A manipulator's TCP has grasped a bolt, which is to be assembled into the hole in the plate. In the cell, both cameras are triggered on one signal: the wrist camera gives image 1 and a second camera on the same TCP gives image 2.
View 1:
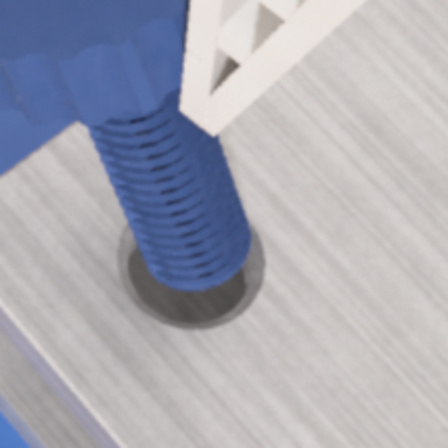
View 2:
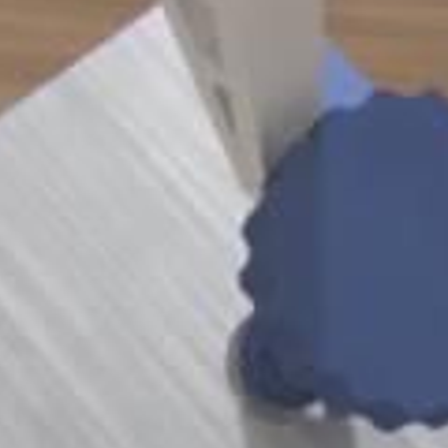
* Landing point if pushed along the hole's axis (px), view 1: (196, 253)
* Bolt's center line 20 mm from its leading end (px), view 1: (154, 134)
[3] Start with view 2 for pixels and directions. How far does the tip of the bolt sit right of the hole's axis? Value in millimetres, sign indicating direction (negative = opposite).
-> -0.7
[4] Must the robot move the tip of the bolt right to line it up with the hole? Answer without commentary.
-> Yes
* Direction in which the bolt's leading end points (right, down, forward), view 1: [0.28, 0.58, 0.76]
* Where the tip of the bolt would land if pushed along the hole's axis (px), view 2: (290, 366)
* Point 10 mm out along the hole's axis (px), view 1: (201, 222)
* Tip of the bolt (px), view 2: (289, 358)
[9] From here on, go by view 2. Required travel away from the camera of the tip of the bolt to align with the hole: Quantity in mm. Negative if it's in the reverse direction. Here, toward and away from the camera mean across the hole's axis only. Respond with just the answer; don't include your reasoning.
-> 0.6
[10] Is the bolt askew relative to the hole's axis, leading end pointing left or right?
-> Left
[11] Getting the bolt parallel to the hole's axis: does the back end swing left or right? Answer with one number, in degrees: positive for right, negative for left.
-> -15
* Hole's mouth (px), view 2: (295, 360)
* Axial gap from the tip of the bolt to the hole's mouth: 2.2 mm
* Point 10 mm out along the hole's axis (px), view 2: (288, 323)
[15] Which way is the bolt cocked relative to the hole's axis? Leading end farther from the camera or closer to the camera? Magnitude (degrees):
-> 15 degrees farther
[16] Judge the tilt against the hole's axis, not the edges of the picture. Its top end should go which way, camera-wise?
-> Away from the camera.
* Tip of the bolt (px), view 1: (198, 245)
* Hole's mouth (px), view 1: (191, 259)
